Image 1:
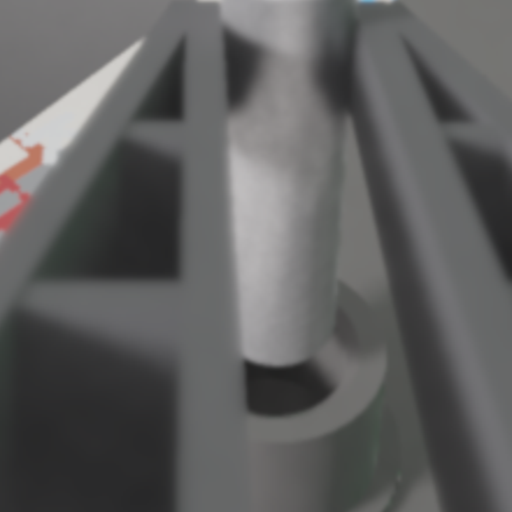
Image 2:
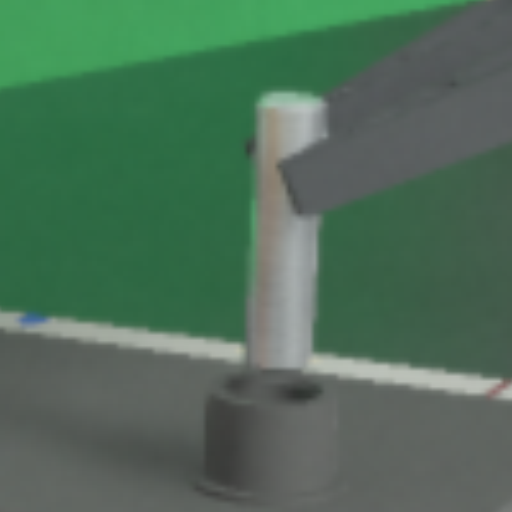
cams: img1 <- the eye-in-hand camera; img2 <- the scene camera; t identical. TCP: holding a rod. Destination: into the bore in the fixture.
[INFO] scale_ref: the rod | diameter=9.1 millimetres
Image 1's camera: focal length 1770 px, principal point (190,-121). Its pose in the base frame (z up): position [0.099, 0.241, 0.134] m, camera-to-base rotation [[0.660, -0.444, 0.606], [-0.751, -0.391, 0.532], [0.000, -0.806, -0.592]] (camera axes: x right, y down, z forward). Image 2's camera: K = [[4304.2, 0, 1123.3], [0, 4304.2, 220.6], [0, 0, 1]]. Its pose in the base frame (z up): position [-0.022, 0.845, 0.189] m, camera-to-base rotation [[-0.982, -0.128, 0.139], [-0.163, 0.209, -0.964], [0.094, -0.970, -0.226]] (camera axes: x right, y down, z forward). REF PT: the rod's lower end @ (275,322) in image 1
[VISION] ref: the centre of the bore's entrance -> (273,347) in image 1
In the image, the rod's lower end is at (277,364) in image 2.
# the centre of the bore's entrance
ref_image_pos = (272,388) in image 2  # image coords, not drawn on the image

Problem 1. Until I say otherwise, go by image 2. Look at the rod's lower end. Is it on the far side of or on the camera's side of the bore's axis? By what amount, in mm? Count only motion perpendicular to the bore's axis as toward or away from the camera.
0 mm
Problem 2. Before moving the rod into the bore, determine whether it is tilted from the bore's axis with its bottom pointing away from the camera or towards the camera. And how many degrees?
0 degrees
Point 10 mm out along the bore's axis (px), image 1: (277,261)
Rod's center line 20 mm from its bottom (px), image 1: (283,137)
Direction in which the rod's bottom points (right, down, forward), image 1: [0.00, 0.80, 0.59]
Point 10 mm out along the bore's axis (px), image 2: (276,319)
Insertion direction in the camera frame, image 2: [-0.09, 0.97, 0.23]
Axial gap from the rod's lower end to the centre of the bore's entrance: 4 mm
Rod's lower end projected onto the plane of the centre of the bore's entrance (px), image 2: (276,388)
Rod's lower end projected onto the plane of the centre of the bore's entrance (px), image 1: (274,351)
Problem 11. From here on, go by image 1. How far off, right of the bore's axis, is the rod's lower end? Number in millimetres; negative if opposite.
0
